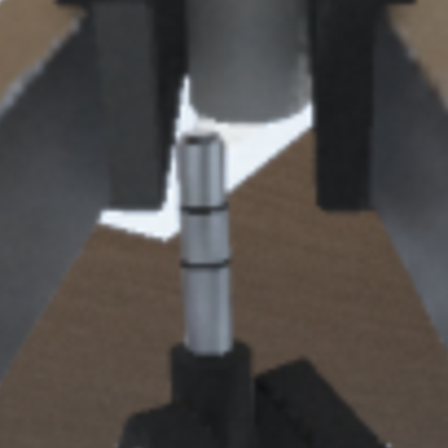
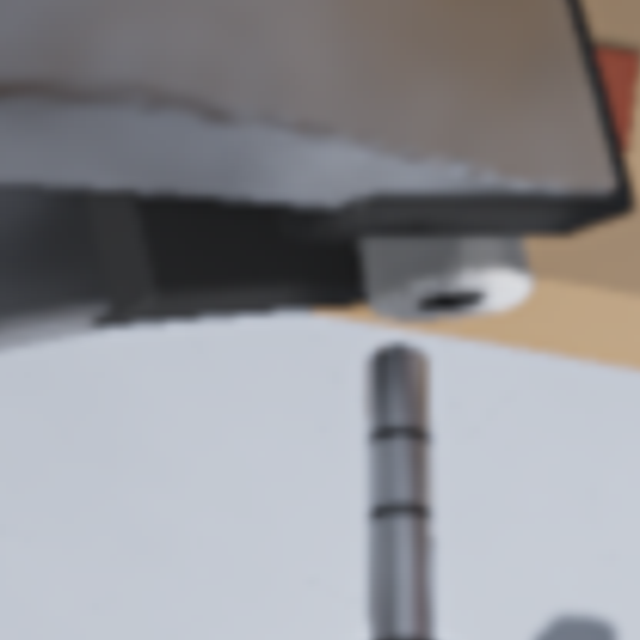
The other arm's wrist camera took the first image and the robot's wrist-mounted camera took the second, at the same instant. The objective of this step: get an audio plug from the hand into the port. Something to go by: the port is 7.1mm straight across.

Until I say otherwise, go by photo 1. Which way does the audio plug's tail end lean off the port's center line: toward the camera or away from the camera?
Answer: toward

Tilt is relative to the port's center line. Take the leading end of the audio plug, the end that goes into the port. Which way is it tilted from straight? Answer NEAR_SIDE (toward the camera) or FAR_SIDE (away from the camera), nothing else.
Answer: FAR_SIDE
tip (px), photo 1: [199, 132]
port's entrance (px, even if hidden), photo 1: [250, 102]
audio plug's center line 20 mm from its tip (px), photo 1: [206, 281]
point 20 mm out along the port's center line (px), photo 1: [253, 241]
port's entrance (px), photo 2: [452, 300]
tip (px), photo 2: [397, 351]
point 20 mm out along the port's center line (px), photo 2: [485, 505]
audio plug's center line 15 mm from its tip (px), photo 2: [400, 498]
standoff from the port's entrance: 3.4 mm
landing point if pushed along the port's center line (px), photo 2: [392, 317]
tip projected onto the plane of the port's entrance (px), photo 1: [198, 107]

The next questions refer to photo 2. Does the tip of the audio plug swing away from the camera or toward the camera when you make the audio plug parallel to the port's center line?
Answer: toward

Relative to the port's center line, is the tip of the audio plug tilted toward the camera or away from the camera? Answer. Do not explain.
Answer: away
